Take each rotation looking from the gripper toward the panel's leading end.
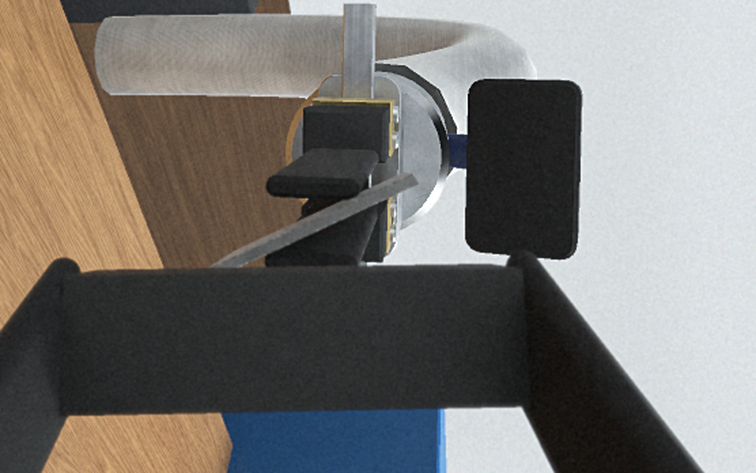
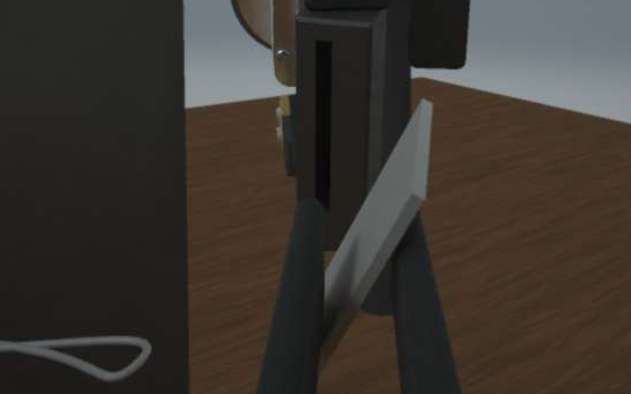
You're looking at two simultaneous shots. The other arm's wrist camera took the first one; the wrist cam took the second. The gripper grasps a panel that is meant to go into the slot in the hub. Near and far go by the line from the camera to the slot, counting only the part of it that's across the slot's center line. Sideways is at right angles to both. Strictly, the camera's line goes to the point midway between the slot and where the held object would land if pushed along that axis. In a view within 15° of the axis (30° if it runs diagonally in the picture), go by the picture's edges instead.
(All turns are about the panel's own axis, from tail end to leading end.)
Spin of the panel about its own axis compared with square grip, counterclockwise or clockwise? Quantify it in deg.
26° clockwise
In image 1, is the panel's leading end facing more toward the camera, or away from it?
Toward
